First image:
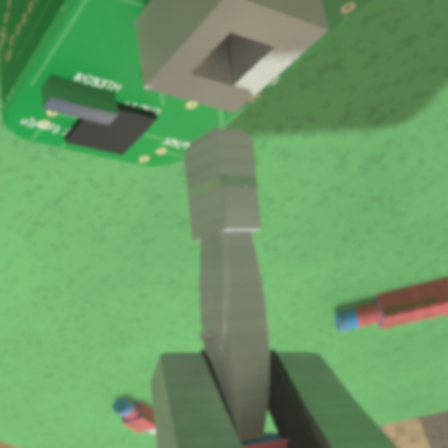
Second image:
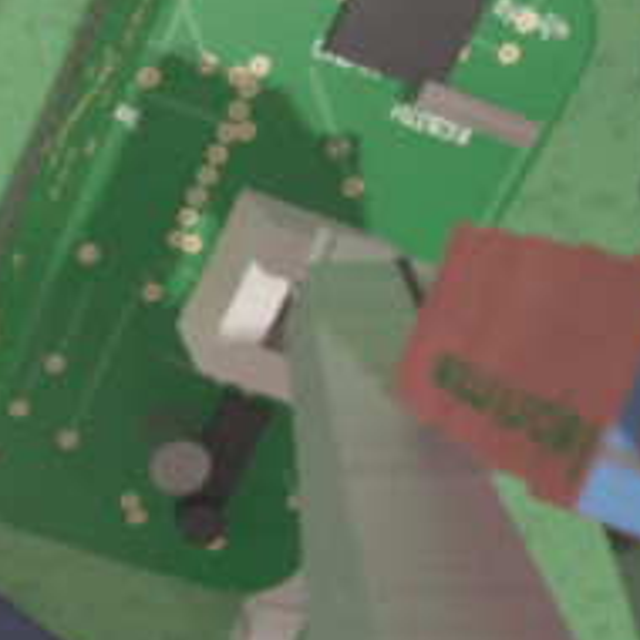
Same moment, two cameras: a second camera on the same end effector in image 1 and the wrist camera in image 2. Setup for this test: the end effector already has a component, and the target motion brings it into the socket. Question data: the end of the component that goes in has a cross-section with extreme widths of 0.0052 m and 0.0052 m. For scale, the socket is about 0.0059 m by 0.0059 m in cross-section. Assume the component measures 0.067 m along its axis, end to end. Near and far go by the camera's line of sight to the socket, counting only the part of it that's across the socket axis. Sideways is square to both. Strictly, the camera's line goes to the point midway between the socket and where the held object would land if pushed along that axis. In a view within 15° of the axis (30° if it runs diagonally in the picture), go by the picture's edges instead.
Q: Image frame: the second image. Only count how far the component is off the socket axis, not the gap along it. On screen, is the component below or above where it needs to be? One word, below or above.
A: above
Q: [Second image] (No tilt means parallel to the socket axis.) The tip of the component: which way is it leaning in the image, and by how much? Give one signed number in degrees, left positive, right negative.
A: -3°
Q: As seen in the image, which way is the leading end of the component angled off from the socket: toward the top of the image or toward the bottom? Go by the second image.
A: bottom
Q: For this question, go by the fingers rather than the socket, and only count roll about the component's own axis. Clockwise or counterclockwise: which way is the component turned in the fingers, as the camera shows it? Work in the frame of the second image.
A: clockwise
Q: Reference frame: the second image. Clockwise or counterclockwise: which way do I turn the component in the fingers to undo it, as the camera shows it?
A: counterclockwise
